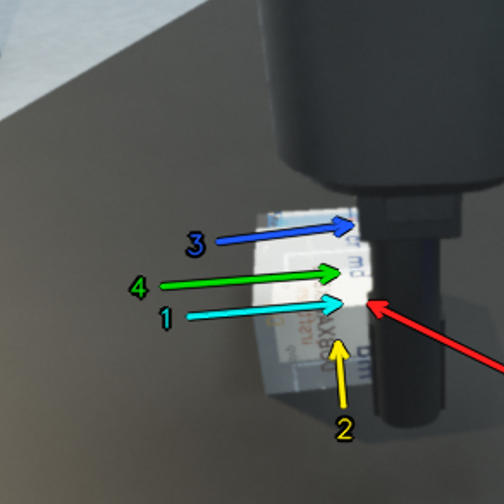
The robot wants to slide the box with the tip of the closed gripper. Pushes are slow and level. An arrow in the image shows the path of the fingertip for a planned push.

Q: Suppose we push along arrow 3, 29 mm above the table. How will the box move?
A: It slides, and turns clockwise by about 45° (seen from above).
